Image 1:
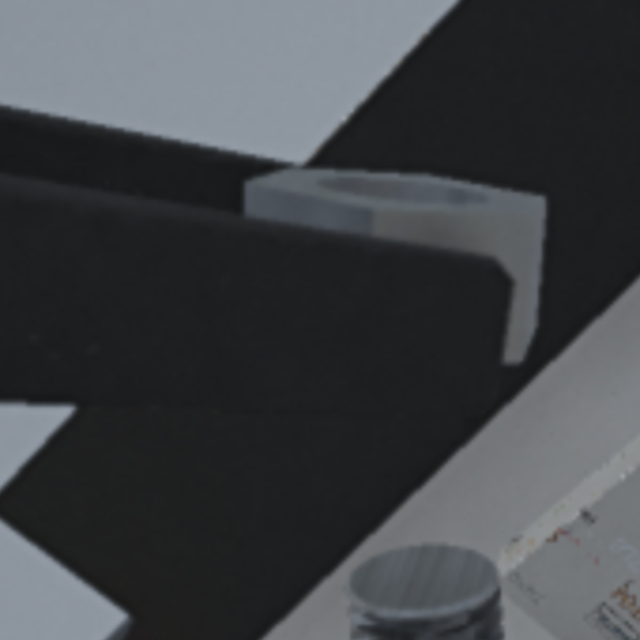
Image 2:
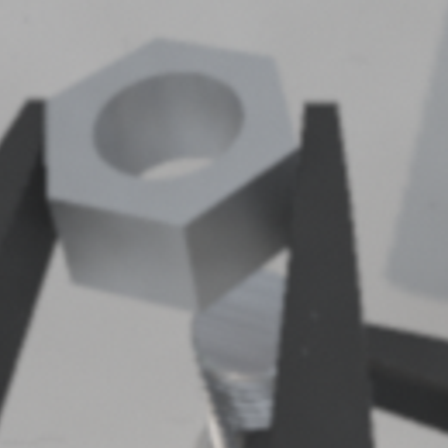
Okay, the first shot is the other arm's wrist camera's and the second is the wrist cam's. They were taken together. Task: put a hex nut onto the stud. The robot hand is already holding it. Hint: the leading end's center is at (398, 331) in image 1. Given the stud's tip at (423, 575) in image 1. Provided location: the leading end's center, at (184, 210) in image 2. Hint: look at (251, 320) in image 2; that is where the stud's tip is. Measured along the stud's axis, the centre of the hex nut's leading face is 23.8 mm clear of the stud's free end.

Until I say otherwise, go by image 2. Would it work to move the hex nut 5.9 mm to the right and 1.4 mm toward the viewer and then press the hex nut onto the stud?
Not yet. Tilt the hex nut's rear end 8° toward the viewer, pivoting on its leading end. Then make that move, and slide it straight on.
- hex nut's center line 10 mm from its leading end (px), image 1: (403, 228)
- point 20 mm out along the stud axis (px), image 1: (407, 388)
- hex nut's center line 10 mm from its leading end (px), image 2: (173, 146)
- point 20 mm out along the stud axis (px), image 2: (240, 230)
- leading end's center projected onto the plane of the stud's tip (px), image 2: (203, 319)
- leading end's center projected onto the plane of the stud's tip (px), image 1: (416, 549)
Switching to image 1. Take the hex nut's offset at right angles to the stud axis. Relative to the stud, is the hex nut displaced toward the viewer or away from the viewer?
Away from the viewer
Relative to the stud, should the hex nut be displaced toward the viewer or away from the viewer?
Toward the viewer
